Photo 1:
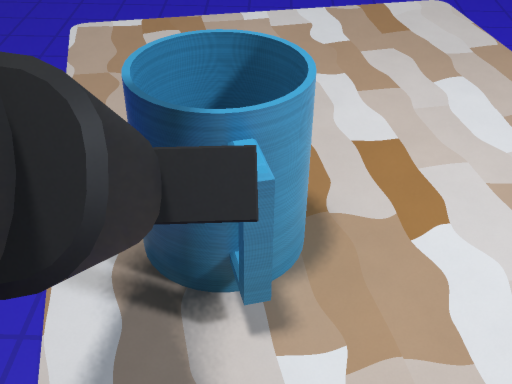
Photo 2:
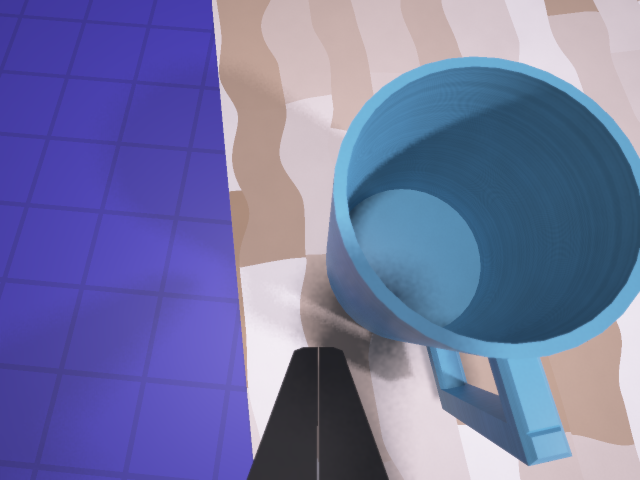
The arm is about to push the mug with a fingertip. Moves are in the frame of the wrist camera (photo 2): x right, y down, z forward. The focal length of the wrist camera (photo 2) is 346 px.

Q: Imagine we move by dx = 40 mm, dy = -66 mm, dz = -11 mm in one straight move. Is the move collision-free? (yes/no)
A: no

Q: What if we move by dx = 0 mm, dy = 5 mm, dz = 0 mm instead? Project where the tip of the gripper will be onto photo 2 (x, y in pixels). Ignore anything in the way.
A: (318, 363)

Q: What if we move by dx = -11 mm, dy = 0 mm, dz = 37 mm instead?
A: (295, 323)
